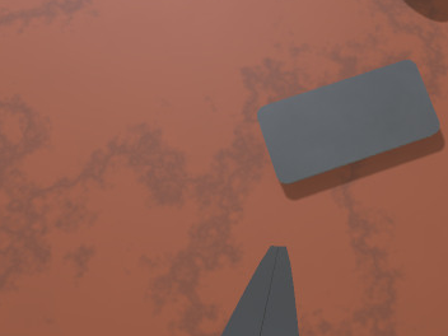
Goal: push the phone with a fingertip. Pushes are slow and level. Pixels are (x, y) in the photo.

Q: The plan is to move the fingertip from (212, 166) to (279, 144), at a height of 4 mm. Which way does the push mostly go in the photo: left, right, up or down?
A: right

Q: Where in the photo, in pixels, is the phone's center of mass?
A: (347, 121)

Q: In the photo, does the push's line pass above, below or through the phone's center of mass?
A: Through it

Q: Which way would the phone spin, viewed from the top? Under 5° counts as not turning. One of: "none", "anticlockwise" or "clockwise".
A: none
